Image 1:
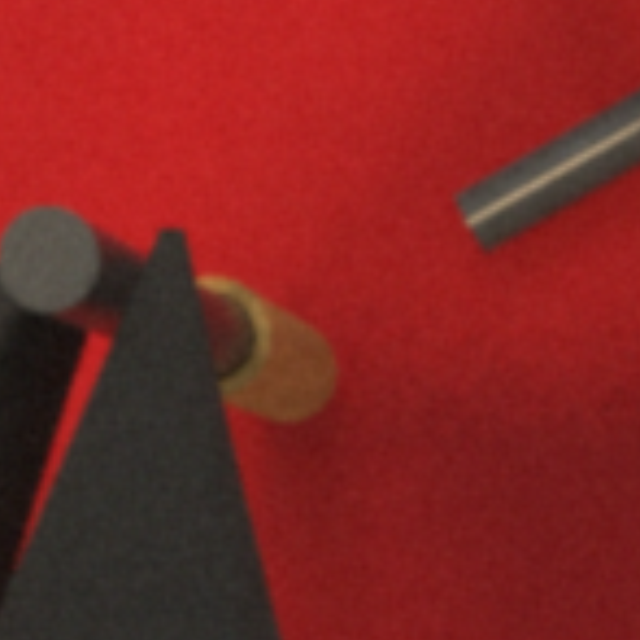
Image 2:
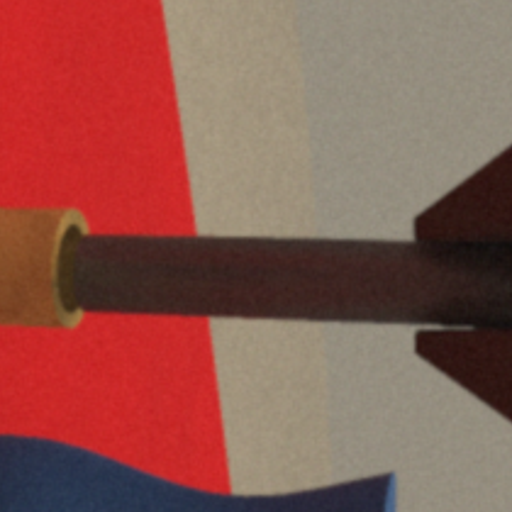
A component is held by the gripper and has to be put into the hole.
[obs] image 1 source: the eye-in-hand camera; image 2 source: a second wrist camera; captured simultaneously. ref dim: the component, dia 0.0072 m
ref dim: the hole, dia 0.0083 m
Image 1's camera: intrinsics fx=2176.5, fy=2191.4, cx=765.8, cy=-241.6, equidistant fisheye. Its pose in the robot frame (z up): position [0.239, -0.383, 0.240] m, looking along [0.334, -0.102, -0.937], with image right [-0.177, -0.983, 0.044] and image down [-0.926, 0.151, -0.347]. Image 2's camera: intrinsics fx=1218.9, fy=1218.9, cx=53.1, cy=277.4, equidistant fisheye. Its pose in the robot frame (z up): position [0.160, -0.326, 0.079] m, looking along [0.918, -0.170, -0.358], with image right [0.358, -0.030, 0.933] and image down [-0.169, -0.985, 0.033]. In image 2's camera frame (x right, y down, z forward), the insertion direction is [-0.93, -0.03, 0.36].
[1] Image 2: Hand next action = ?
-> It's lined up and straight, so guide it straight in.
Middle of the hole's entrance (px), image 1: [212, 336]
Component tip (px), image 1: [212, 335]
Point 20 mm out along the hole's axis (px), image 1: [163, 313]
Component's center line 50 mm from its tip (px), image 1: [65, 266]
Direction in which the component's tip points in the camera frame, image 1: [-0.04, 0.35, 0.94]
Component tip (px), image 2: [86, 273]
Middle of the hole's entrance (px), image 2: [72, 268]
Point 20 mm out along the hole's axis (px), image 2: [287, 275]
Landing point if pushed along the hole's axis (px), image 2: [72, 272]
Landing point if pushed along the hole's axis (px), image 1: [215, 336]
